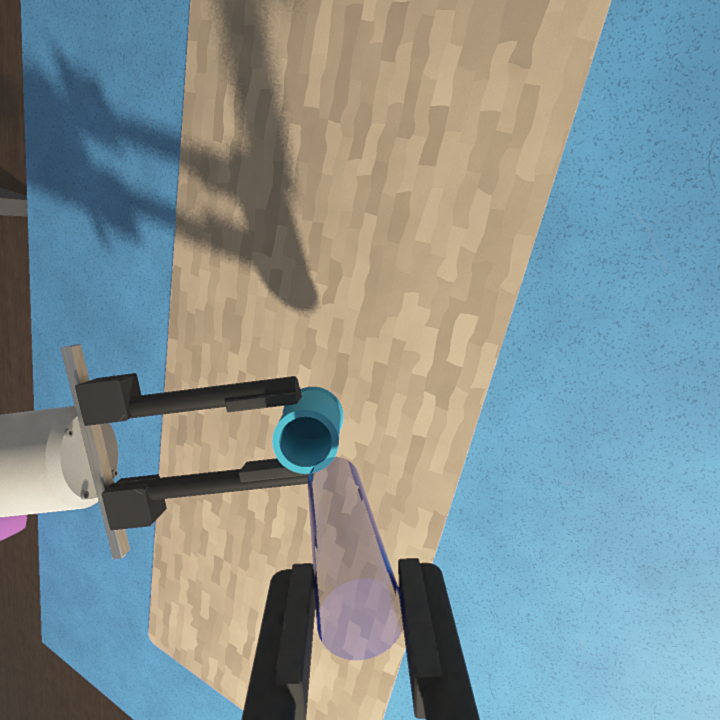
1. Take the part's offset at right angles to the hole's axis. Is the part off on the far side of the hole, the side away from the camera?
Yes
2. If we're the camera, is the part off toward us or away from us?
away from us
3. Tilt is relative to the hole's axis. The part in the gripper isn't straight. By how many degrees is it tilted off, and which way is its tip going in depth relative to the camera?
2.0°, tip away from the camera
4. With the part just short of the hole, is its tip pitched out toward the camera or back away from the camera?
Back away from the camera
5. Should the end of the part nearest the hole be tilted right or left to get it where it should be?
right
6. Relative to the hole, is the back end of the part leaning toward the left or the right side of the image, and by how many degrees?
Toward the right side, 6.7 degrees
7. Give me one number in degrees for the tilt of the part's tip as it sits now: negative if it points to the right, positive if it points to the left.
+6.7°
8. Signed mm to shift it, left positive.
16.1 mm
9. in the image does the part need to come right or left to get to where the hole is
left
